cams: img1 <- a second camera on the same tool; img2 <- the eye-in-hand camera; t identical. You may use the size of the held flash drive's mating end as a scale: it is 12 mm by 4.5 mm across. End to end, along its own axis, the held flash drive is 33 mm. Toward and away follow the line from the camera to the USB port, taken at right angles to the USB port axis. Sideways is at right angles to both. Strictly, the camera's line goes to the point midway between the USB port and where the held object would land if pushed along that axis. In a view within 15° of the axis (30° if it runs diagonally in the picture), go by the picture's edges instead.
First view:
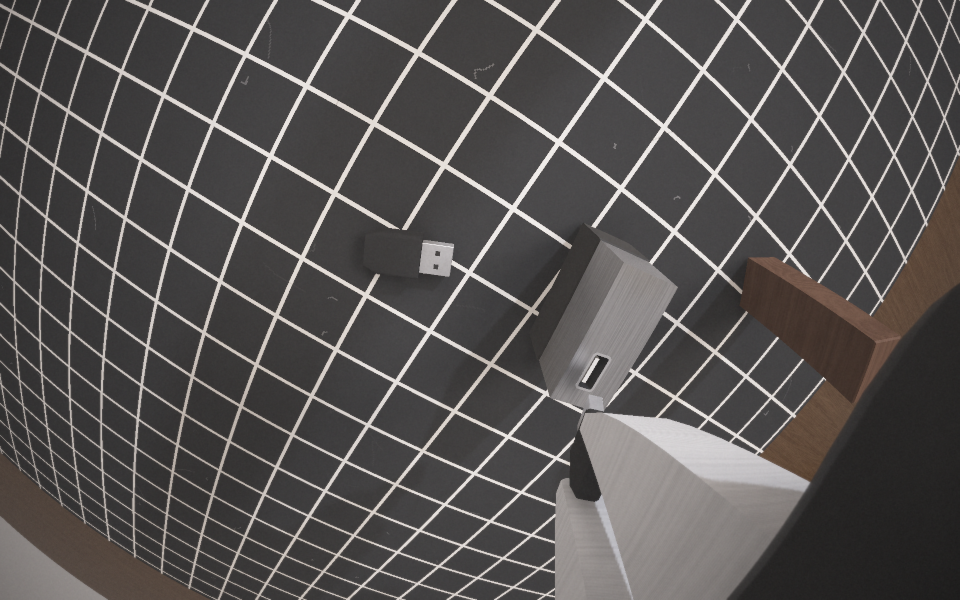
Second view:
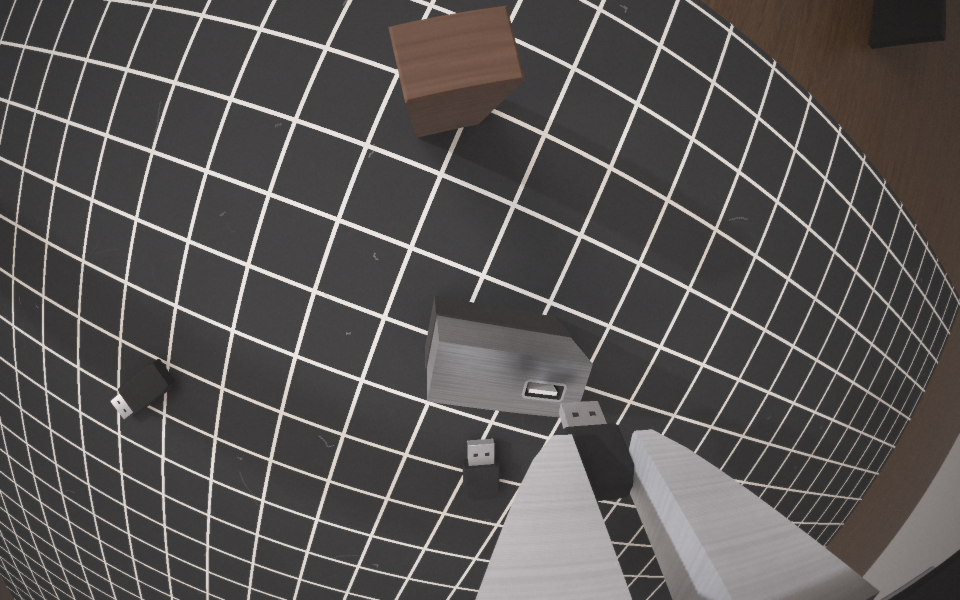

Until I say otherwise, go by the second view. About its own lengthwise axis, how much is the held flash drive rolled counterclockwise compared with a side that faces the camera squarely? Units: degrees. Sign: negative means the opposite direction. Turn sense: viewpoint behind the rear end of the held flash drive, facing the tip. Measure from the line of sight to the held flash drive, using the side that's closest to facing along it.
-24

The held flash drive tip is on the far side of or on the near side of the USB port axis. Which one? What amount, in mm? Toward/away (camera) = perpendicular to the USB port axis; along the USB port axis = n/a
5.2 mm to the far side

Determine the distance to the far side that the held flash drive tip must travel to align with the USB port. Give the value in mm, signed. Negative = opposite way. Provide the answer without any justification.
-5.2

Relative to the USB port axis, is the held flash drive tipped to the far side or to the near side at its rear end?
far side

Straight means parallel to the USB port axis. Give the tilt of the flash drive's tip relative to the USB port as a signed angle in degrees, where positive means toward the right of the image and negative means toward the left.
+9°

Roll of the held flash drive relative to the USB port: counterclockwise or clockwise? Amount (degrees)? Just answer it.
11° counterclockwise

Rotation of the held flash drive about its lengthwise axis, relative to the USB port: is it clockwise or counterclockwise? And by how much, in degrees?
11° counterclockwise
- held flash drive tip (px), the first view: (589, 411)
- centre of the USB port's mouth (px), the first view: (593, 372)
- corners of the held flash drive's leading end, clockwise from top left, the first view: (588, 393), (602, 397), (590, 427), (577, 424)
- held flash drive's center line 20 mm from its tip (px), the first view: (592, 450)
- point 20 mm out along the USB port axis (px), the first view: (610, 410)
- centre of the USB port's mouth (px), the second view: (544, 391)
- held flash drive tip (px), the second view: (578, 406)
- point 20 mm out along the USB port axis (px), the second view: (561, 424)
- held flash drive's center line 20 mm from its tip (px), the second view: (595, 455)
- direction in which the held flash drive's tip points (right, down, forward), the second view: [-0.07, -0.49, 0.87]
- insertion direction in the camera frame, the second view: [-0.12, -0.28, 0.95]
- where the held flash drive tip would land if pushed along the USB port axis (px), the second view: (569, 392)
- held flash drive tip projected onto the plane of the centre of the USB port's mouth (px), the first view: (582, 393)
